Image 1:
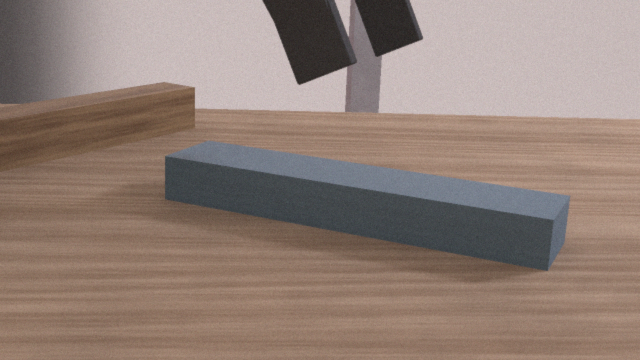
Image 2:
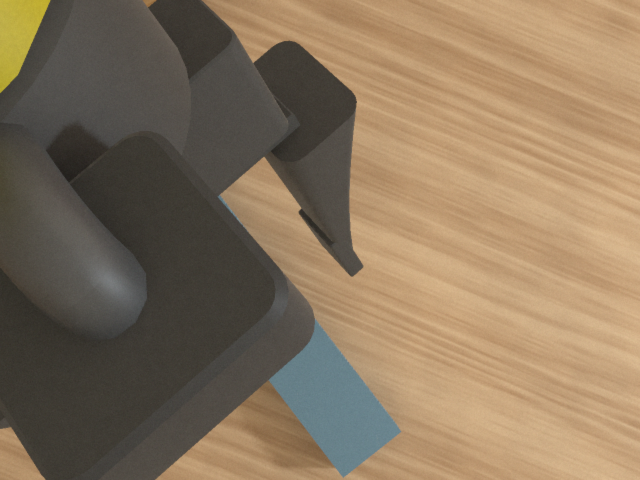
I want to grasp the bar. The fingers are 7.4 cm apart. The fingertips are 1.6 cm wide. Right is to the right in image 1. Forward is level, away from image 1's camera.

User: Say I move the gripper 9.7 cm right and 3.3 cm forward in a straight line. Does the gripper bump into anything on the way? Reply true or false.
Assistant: false
